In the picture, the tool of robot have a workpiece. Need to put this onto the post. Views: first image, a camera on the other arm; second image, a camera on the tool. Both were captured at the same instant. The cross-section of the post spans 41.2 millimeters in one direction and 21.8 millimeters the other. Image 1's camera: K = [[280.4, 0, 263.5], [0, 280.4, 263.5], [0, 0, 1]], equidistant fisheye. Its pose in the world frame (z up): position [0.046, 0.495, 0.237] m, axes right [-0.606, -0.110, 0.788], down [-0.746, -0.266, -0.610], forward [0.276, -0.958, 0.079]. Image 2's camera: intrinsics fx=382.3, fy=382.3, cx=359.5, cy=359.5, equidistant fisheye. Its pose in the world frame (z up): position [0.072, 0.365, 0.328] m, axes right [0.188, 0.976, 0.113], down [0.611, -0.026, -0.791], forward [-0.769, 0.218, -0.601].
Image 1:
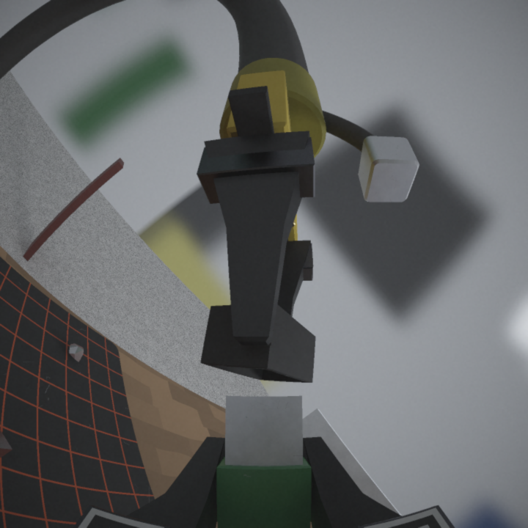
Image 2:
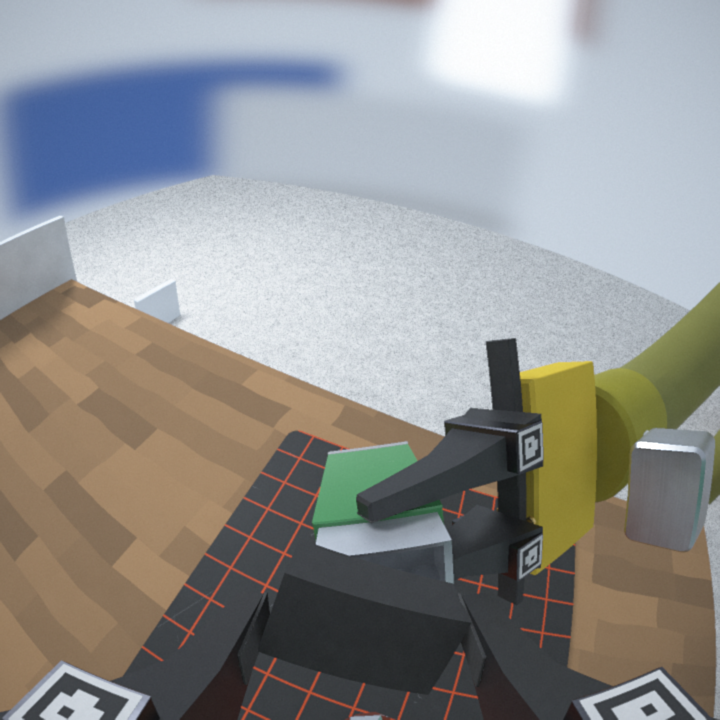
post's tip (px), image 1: (264, 396)
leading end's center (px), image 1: (263, 375)
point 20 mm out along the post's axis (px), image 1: (263, 343)
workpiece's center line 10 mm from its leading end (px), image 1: (265, 351)
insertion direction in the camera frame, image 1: [0.00, 0.89, -0.46]
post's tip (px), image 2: (386, 580)
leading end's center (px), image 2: (362, 600)
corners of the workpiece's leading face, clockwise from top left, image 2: (299, 538), (452, 582), (418, 649), (274, 609)
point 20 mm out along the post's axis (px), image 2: (392, 621)
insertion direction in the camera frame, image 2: [-0.02, -0.03, 1.00]
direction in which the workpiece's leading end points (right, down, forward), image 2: [0.01, 0.08, 1.00]
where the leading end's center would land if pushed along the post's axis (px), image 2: (361, 584)
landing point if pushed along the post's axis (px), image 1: (262, 396)

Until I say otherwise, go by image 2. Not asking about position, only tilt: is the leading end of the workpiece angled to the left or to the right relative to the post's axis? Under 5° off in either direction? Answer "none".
none

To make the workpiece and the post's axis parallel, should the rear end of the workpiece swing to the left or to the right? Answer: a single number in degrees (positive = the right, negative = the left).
1

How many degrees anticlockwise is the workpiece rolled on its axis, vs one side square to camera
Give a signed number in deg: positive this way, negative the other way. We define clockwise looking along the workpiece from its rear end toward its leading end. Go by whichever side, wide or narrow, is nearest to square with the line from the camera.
-19

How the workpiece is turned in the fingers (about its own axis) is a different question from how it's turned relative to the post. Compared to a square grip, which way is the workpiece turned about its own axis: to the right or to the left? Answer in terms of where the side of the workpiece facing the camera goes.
right

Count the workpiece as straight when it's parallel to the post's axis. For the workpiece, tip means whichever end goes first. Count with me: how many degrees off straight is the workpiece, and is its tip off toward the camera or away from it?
7 degrees, away from the camera.

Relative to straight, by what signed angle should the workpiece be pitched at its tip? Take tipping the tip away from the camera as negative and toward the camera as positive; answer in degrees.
+7°

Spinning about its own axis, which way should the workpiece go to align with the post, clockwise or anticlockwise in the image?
It should go anticlockwise.
